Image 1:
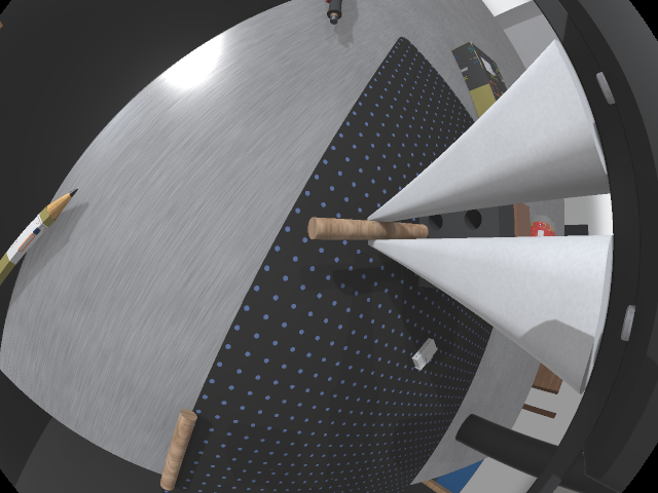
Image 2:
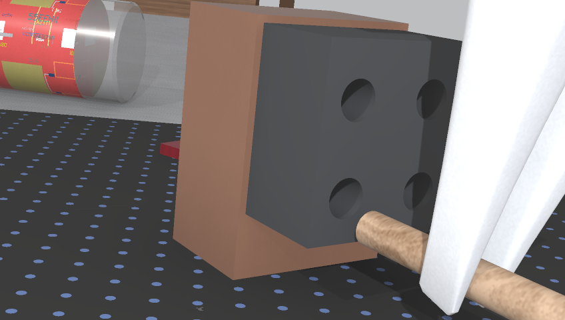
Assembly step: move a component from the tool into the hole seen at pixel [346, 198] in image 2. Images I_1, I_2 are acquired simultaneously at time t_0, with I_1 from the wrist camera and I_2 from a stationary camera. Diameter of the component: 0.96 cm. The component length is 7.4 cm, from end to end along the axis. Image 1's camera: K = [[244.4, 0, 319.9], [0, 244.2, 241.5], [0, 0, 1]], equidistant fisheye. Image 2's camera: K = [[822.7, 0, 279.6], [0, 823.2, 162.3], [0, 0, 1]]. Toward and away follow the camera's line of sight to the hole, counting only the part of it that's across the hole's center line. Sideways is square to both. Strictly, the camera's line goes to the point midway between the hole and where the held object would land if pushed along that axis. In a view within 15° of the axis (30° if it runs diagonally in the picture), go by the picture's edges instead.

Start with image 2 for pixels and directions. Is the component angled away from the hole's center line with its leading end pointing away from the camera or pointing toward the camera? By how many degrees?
0°

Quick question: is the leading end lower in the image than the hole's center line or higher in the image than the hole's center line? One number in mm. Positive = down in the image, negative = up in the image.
4.4

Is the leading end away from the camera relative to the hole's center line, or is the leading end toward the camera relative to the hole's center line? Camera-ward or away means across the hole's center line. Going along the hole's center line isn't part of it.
away
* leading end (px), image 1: (422, 232)
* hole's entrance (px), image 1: (435, 221)
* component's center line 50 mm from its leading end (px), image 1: (357, 229)
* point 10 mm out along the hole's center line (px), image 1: (425, 220)
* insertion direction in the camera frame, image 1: [0.88, 0.00, 0.47]
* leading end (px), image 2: (369, 228)
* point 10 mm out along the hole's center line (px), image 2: (371, 210)
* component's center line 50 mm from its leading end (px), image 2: (521, 300)
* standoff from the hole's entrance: 3.8 mm
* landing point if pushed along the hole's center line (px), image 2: (360, 223)
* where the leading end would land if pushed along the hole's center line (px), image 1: (425, 232)

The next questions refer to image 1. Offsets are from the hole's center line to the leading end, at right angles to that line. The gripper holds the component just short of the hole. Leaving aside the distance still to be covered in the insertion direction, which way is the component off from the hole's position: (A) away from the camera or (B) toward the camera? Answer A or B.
A

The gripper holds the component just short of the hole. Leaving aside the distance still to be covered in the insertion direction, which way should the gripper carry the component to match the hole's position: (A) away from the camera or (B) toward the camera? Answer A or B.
B

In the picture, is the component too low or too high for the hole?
It's too low in the picture.

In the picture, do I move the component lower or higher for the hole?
Move it higher in the picture.
